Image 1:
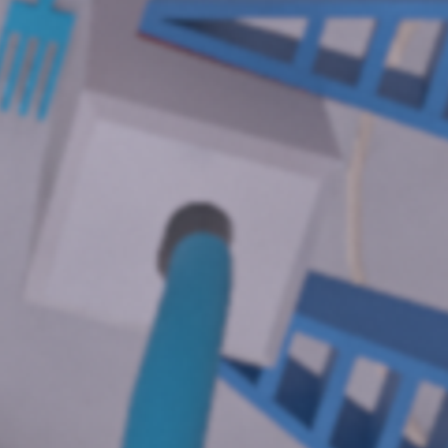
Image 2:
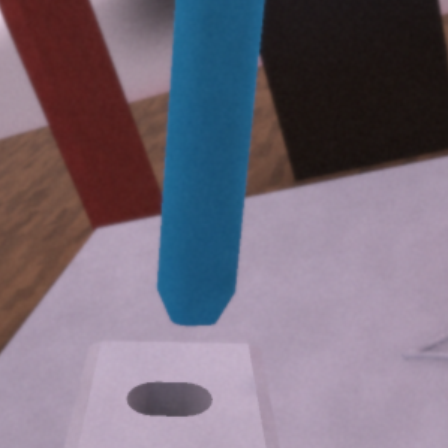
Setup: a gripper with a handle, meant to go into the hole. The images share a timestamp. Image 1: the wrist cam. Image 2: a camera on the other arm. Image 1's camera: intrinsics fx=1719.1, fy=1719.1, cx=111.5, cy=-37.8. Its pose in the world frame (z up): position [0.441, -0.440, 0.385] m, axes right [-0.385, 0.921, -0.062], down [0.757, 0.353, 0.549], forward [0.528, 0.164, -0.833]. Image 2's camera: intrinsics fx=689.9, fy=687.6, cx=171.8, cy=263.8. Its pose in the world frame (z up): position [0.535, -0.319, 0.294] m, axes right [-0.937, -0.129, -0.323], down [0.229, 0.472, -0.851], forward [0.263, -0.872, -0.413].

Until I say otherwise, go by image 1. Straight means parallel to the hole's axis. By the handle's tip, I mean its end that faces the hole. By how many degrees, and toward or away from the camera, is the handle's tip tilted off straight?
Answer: 6 degrees, away from the camera.

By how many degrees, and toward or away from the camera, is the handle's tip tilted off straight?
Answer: 6 degrees, away from the camera.

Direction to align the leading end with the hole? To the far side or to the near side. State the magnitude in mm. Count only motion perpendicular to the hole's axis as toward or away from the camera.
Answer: 2.7 mm to the far side

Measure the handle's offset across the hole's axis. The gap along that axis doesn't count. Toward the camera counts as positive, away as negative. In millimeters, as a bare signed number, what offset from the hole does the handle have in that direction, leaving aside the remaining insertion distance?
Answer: 2.7

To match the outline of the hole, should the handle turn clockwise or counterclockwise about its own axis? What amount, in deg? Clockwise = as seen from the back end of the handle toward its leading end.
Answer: 14° clockwise
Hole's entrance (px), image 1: [194, 247]
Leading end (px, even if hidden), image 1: [205, 266]
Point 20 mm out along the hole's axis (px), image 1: [201, 327]
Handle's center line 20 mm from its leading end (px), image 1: [188, 335]
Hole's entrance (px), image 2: [169, 398]
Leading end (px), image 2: [193, 320]
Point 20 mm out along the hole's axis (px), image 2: [171, 256]
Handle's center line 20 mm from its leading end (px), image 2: [207, 158]
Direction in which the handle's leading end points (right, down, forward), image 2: [-0.07, 0.96, 0.27]
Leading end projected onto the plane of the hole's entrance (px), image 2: [191, 398]
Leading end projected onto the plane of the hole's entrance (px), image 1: [201, 223]

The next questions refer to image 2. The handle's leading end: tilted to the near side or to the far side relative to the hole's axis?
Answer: Near side

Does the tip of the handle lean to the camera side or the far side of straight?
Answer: It leans to the camera side, by 8°.
